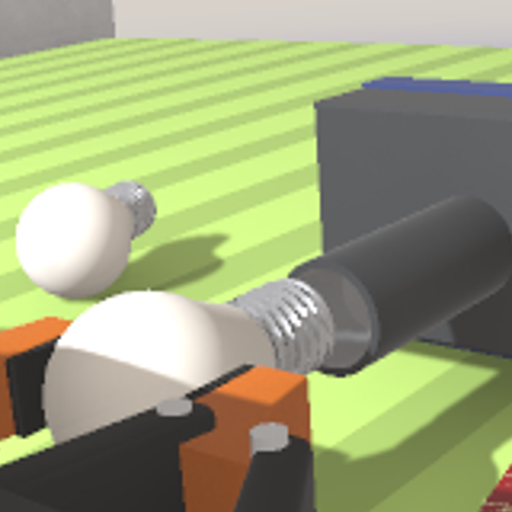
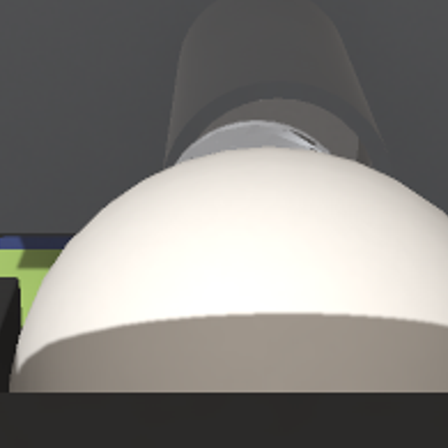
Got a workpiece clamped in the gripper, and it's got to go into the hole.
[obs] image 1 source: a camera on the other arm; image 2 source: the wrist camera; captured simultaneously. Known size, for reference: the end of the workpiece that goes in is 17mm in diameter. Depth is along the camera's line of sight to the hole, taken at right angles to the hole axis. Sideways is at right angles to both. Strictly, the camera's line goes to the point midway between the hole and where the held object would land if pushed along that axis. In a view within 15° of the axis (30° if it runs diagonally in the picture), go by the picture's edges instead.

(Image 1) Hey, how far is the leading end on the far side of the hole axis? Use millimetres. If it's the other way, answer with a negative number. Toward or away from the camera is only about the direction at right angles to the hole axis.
1
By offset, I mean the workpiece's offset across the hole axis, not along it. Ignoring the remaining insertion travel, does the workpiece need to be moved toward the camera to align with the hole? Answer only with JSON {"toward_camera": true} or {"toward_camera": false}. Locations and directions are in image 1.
{"toward_camera": true}
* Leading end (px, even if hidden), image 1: (296, 324)
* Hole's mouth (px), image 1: (327, 318)
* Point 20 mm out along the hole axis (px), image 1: (254, 355)
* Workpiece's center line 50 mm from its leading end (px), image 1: (83, 427)
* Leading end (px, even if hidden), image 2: (255, 210)
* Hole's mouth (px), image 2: (277, 194)
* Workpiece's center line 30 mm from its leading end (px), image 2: (266, 362)
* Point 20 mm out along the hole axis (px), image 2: (287, 278)
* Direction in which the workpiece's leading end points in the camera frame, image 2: [0.03, -0.30, 0.95]
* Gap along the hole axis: 6 mm
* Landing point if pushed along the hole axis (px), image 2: (254, 188)
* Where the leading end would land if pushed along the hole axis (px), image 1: (317, 313)
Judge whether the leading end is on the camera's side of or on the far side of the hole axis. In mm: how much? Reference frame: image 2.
Camera's side, 1 mm
